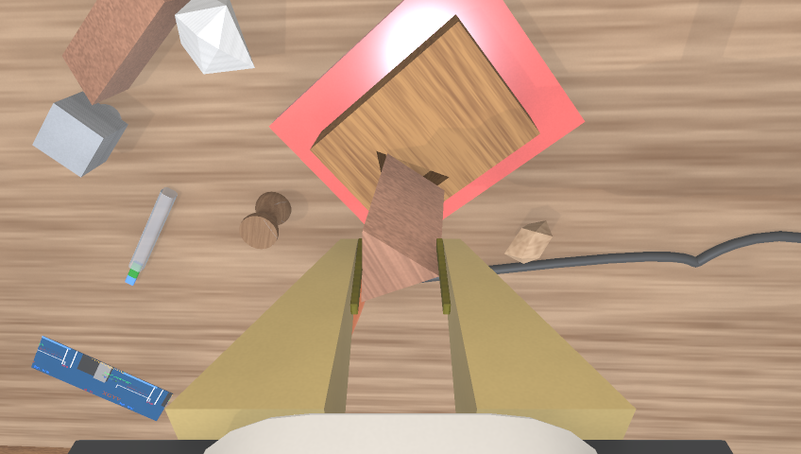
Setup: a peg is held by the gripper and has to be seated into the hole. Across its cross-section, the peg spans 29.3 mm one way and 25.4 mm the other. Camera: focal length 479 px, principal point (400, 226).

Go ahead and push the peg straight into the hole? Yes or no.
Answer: No. Tilt the peg's rear end 2° right and 2° towards the camera, pivoting on its tip. Roll it 14° counterclockwise, as seen from its rear end. Then slide it straight in.
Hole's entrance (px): (405, 183)
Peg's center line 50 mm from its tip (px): (391, 252)
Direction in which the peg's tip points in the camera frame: [0.10, -0.52, 0.85]
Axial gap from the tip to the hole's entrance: 3.3 mm
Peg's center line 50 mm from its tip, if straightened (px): (398, 248)
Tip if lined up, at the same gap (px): (405, 186)
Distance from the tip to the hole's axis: 0.1 mm
